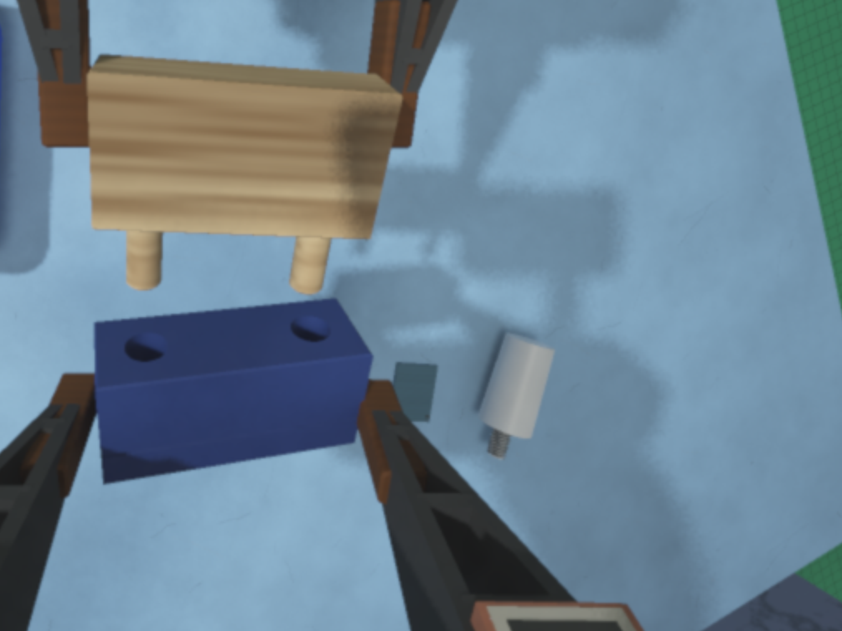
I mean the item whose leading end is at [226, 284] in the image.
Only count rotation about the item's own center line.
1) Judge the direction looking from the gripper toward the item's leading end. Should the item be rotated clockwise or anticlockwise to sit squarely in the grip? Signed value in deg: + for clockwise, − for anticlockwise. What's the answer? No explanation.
-8

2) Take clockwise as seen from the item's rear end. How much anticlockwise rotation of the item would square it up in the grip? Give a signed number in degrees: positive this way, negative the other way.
8

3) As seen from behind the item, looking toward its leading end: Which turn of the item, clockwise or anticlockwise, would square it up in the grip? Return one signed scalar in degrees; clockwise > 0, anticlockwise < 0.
-8
